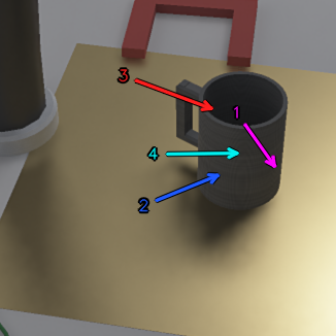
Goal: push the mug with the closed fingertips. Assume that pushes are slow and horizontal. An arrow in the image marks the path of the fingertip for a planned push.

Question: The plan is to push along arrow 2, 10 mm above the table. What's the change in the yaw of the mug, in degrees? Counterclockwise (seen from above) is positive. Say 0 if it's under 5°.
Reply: 0
